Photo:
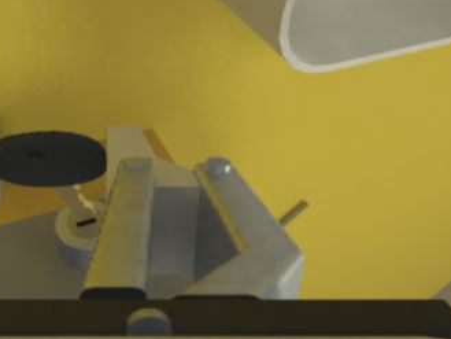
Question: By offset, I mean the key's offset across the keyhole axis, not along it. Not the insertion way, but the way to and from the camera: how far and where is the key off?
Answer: 1 mm too far from the camera
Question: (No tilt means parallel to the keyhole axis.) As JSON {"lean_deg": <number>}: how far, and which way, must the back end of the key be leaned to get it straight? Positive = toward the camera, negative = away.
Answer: {"lean_deg": -23}
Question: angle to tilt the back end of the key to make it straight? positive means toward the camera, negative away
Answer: -23°
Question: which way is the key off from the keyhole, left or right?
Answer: right
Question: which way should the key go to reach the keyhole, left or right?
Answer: left
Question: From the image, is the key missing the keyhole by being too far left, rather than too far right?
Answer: No
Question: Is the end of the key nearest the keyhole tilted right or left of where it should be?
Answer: right
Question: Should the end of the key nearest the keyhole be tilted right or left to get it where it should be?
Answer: left
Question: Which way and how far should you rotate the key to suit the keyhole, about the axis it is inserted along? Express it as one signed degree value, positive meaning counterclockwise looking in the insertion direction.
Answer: +20°
